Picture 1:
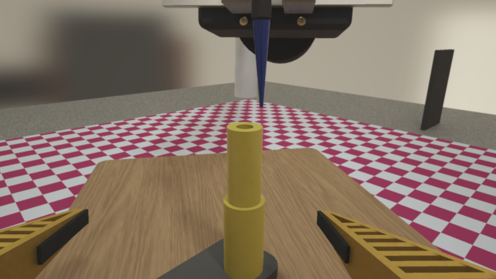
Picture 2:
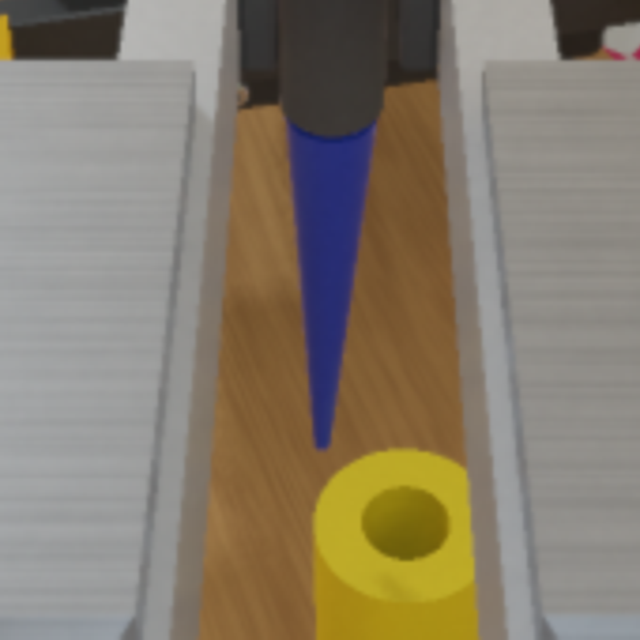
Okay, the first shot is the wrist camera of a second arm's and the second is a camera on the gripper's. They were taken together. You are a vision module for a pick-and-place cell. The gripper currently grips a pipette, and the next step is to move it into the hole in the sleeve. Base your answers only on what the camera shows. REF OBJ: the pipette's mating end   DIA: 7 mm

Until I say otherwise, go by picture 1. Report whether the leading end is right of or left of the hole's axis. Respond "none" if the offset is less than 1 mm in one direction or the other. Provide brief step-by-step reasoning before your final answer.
Leading end at [261, 107], hole at [244, 126]
Gap along the axis ≈ 9.0 mm
Pushed straight in, it lands at [260, 127]
Its miss has a component of 16.2 px right
Scale that way ≈ 2.29 px/mm
Offset = 16.2 / 2.29 = 7.1 mm
Answer: right
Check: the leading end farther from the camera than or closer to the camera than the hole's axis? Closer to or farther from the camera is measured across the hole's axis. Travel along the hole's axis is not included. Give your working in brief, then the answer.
Picture 1: leading end at [261, 107], hole at [244, 126]
Picture 2: leading end at [322, 443], hole at [405, 522]
Let g be the gap along the axis, d the offset away from picture 1's camera, and s the offset to the right in picture 1
s ≈ 7.0 mm
In picture 1 it looks 8.3 mm out along the axis: 0.96 g + 0.27 d - 0.01 s = 8.3
In picture 2 it looks 5.8 mm out along the axis: 0.65 g - 0.75 d - 0.13 s = 5.8
Solving: g = 9.0 mm, d = -1.1 mm
Answer: closer
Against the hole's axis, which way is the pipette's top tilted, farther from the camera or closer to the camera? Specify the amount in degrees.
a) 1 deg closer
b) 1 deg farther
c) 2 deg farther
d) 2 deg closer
c
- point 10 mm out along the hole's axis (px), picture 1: [244, 104]
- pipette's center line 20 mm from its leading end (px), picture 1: [261, 58]
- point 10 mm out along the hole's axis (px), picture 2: [407, 436]
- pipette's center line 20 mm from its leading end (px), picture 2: [327, 262]
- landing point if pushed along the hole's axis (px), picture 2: [322, 520]
